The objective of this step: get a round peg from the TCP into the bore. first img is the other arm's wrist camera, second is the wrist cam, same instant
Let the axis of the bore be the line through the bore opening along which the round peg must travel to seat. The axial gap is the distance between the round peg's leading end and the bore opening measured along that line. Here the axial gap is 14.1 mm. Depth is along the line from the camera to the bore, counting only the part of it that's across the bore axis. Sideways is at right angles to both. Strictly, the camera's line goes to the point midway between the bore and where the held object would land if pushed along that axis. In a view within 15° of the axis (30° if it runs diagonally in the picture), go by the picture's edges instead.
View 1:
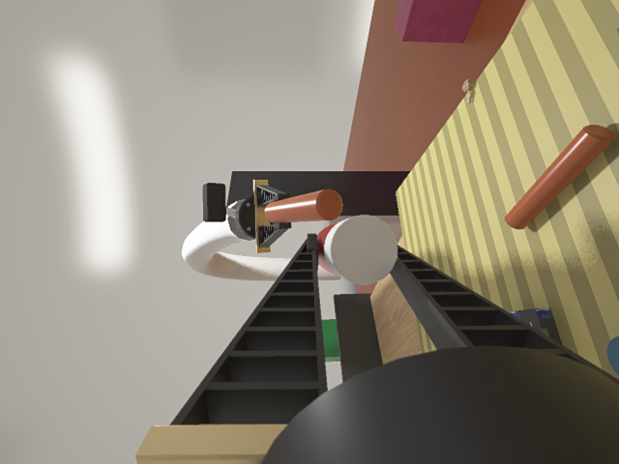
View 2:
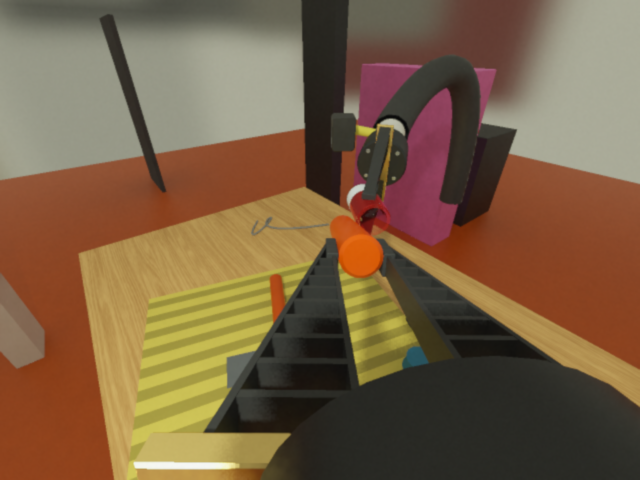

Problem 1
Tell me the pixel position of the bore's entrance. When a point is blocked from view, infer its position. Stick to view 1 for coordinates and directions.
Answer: (337, 248)

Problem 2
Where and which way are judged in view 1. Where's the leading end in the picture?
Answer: (330, 204)

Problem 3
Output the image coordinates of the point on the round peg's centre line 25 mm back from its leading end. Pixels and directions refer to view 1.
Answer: (314, 206)

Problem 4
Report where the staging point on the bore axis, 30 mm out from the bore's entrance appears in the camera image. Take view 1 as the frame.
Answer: (329, 248)

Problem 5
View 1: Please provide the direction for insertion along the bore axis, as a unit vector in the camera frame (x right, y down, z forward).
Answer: [0.13, -0.05, -0.99]

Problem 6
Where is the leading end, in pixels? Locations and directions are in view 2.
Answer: (342, 227)

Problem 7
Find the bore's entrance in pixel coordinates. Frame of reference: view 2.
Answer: (373, 220)

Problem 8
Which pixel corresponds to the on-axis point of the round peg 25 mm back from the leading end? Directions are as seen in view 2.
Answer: (345, 231)

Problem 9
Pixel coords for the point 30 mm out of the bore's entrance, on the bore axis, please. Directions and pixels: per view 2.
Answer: (381, 236)

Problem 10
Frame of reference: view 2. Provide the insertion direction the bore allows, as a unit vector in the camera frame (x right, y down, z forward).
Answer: [-0.07, -0.49, 0.87]

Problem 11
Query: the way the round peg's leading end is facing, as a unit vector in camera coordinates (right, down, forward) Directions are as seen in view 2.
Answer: [-0.01, -0.17, 0.99]

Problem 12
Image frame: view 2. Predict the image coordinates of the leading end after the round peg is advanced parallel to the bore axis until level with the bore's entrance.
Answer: (340, 220)

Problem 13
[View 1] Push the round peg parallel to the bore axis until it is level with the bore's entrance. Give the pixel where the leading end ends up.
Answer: (335, 201)

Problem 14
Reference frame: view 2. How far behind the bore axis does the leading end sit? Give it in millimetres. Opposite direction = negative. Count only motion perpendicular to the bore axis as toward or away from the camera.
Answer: -13

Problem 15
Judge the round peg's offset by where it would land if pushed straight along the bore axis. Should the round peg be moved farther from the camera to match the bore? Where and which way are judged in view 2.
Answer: Yes

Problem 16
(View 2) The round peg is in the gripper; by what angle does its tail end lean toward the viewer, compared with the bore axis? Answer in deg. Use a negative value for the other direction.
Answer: +20
